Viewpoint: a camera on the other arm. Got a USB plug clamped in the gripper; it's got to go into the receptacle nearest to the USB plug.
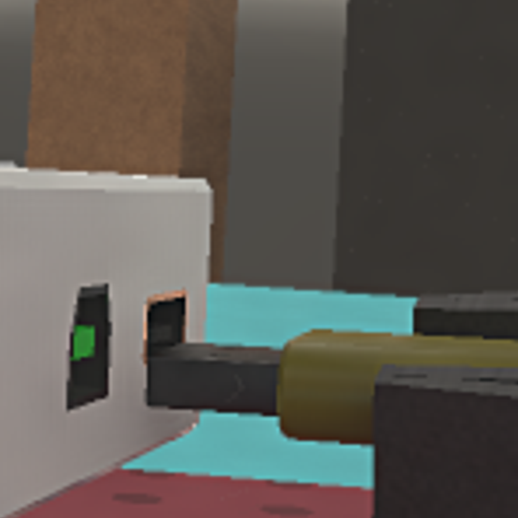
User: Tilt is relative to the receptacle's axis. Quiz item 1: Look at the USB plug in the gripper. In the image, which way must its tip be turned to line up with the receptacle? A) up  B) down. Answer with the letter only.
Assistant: A
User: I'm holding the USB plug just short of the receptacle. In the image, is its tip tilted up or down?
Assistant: Down
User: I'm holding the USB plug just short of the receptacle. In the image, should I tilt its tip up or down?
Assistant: Up
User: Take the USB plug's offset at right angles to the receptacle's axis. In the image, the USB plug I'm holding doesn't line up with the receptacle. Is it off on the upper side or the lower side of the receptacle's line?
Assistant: lower
